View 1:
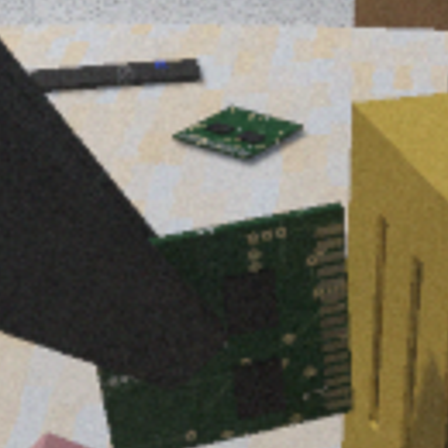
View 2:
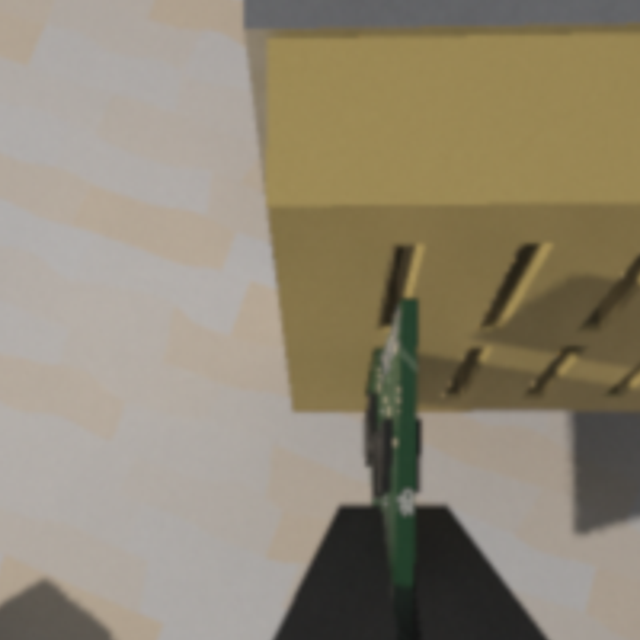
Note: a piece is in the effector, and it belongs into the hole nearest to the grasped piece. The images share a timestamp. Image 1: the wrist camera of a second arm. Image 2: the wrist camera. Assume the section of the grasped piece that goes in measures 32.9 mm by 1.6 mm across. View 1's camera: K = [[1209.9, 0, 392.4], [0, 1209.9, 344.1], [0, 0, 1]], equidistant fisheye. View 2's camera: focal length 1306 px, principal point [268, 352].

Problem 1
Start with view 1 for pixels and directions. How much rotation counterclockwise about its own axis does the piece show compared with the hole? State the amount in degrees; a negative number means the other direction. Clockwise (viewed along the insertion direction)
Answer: -0.3
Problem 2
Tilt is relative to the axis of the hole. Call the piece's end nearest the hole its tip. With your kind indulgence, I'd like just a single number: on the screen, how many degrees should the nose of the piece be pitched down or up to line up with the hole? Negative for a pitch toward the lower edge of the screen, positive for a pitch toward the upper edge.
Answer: -2.0°
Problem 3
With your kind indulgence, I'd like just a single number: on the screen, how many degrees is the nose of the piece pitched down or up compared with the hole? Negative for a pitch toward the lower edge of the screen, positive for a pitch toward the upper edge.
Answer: +2.0°
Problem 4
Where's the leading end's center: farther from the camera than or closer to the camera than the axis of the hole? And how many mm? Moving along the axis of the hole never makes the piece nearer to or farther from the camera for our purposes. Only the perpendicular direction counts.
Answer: 2 mm closer
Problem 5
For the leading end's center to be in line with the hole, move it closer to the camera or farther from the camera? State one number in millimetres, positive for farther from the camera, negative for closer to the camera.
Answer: 2
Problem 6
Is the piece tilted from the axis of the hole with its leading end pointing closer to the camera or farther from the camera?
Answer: Closer
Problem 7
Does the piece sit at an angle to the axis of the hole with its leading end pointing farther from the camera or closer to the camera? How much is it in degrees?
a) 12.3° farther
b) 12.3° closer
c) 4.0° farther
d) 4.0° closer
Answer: d
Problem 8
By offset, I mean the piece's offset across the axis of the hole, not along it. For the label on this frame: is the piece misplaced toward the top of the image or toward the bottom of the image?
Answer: Top
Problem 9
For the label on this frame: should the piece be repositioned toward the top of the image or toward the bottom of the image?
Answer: Bottom
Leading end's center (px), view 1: [347, 311]
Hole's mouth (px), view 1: [377, 328]
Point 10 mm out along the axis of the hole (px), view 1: [308, 340]
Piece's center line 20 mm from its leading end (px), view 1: [203, 342]
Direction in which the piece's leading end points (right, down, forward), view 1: [0.94, -0.21, 0.27]
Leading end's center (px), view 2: [398, 328]
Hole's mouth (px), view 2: [397, 294]
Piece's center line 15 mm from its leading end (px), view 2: [395, 478]
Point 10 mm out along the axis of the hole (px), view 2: [398, 388]
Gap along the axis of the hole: 4 mm
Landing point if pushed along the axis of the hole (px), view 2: [397, 285]
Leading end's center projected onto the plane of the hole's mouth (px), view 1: [378, 306]
